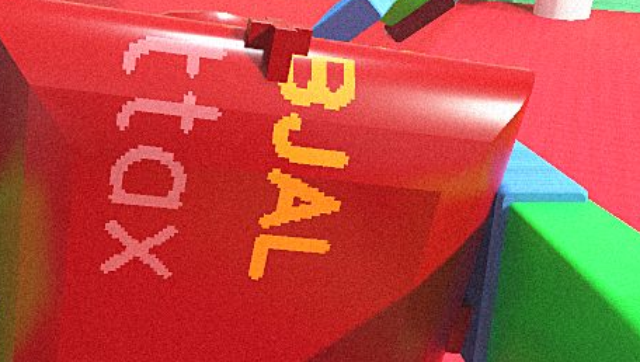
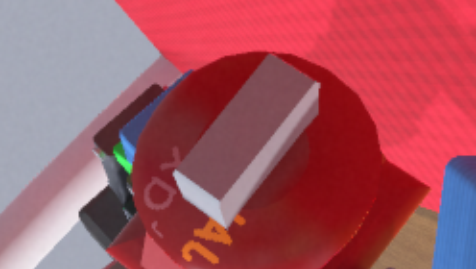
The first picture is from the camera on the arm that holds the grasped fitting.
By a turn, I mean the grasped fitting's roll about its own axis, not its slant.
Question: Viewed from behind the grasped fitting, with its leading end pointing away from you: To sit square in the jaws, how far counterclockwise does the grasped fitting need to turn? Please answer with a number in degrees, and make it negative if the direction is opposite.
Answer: 9
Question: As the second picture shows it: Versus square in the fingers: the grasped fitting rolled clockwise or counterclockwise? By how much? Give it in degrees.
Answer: Counterclockwise, 9°
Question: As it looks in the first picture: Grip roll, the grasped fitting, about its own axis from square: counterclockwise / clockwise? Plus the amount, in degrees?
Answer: Clockwise, 9°
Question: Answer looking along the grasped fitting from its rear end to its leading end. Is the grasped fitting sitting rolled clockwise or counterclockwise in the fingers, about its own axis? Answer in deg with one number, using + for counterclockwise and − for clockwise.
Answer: -9
